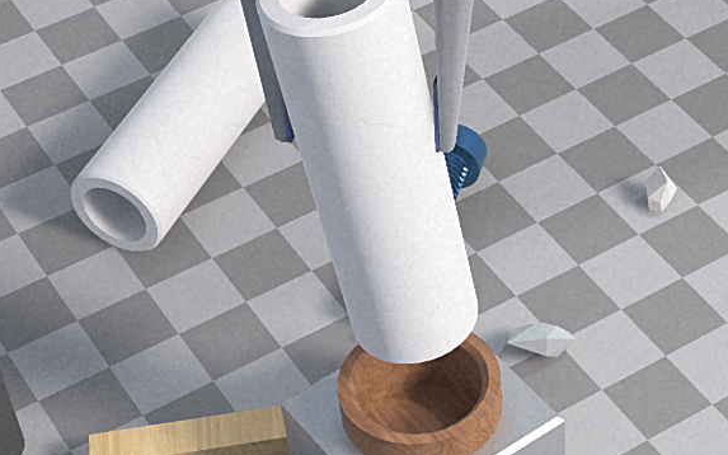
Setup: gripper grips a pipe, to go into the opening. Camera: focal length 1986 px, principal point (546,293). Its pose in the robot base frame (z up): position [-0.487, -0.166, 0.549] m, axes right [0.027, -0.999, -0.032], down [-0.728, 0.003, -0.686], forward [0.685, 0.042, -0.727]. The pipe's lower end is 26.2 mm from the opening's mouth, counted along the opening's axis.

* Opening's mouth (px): (418,380)
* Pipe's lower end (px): (415,315)
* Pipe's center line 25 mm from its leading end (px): (400,260)
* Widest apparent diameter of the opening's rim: 128 px
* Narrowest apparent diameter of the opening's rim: 95 px
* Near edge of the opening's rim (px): (424,429)
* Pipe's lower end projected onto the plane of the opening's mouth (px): (421,370)
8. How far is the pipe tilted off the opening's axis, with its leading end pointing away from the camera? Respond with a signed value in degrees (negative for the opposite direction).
-1
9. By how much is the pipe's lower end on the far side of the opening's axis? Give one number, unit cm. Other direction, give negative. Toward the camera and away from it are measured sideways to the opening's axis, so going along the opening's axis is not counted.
0.4
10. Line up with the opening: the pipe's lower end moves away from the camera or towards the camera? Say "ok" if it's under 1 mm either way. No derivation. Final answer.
Towards
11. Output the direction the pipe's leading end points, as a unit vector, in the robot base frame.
[0.00, -0.10, -1.00]
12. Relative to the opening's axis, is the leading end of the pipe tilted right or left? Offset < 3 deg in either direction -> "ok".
Right
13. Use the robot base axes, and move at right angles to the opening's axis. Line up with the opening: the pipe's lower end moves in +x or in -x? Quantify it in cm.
0.4 cm -x
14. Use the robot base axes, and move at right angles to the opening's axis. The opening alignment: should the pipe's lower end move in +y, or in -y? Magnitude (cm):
0.1 cm +y
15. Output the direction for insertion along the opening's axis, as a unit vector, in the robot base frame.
[0.00, 0.00, -1.00]
